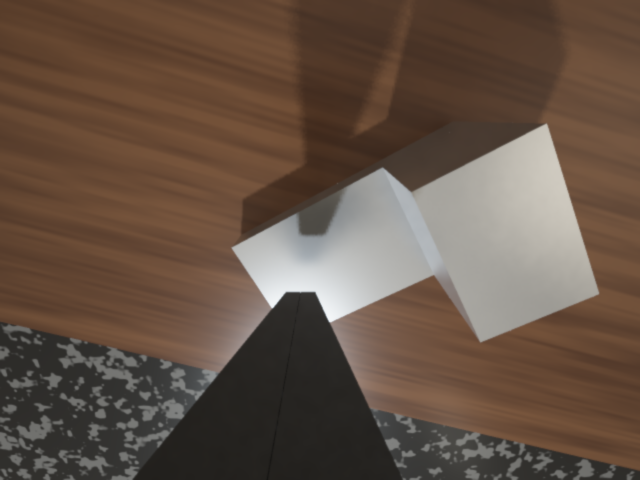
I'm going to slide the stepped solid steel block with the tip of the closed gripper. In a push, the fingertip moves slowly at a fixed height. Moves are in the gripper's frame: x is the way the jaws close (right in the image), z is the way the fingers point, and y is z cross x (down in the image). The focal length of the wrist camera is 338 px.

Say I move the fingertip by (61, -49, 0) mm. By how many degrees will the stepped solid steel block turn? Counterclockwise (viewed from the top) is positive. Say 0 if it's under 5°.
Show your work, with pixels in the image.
The push goes from (301, 299) to (484, 165).
In the image, it goes mostly right.
The center of mass is at (412, 230). Projected to the push's height, it's at (421, 242).
The push's line passes above the center of mass.
Pushing right, above the center of mass, turns it clockwise.
Answer: -21
